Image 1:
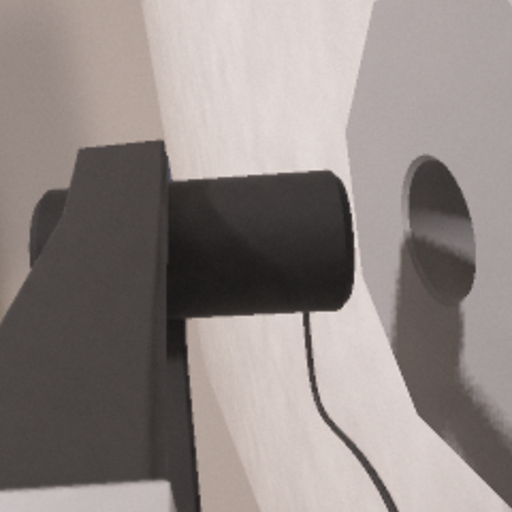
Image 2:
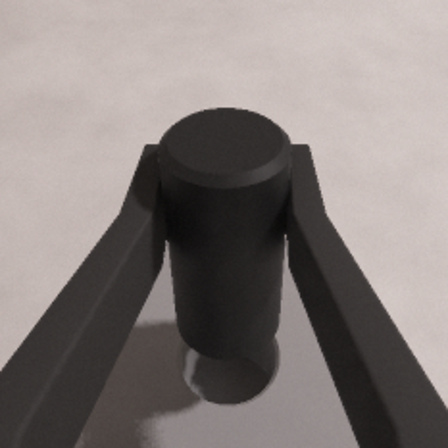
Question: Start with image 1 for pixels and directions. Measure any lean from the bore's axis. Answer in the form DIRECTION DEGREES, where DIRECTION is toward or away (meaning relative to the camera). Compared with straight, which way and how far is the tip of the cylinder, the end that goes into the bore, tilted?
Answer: toward 6
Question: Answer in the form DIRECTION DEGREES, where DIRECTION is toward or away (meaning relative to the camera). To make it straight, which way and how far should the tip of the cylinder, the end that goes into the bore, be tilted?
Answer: away 6
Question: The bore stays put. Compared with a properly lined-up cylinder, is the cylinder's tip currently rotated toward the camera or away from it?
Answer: The tip is rotated 6° toward the camera.
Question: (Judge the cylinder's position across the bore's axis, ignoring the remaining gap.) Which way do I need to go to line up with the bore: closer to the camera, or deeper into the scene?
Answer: Closer to the camera.
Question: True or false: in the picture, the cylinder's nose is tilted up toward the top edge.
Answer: False
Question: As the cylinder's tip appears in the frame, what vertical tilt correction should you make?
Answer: Tip tilted up
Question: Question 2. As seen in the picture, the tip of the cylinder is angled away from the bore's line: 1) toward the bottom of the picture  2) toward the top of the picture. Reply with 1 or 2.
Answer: 1
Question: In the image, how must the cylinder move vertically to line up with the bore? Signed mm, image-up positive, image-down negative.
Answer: -1.7 mm
